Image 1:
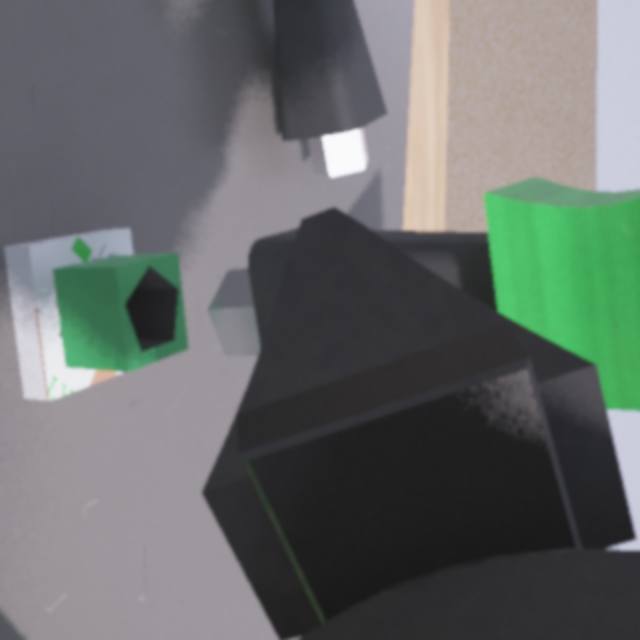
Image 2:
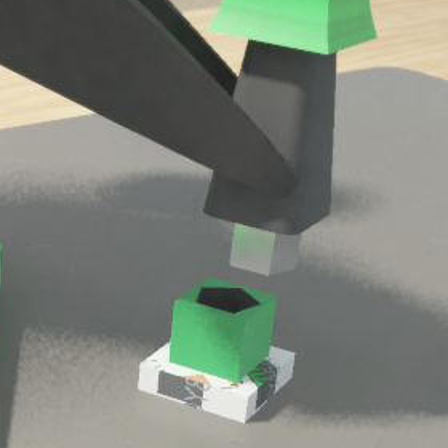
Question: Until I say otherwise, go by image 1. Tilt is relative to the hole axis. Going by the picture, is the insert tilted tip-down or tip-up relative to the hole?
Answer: tip-down
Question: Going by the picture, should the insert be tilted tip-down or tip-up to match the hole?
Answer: tip-up
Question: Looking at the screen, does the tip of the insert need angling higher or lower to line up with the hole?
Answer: Higher
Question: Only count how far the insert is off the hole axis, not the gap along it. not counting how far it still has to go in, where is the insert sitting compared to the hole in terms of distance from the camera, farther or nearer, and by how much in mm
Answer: farther, 9.6 mm
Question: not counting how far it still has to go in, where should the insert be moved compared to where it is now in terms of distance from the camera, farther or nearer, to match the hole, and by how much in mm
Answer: nearer, 9.6 mm
